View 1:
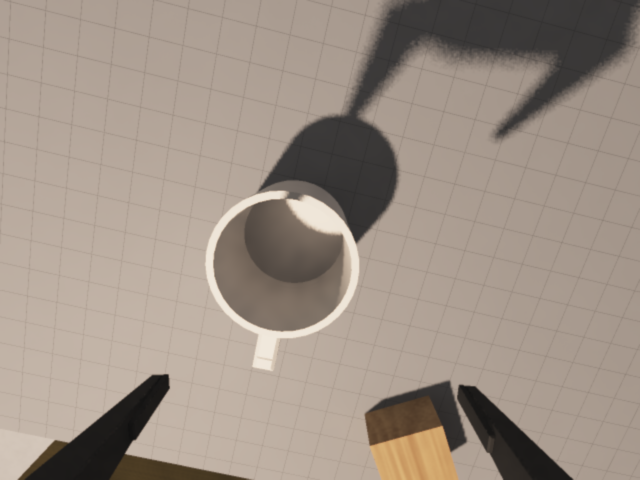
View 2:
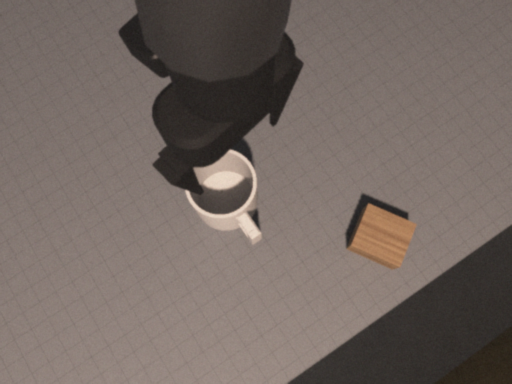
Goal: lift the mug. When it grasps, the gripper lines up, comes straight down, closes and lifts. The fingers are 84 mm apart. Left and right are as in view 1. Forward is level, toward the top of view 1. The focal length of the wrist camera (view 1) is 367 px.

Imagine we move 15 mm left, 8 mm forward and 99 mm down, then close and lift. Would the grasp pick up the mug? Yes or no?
Yes

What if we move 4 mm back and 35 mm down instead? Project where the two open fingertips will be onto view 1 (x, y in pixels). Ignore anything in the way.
(207, 334) and (423, 342)

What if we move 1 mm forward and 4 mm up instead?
(163, 385) and (463, 396)

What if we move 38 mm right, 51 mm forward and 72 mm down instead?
(307, 185) and (492, 192)

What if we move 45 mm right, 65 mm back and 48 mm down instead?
(323, 444) and (505, 451)

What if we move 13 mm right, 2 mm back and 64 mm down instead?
(254, 302) and (435, 309)

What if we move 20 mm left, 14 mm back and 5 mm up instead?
(99, 433) and (390, 443)

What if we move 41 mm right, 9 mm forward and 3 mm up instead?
(311, 359) and (612, 370)
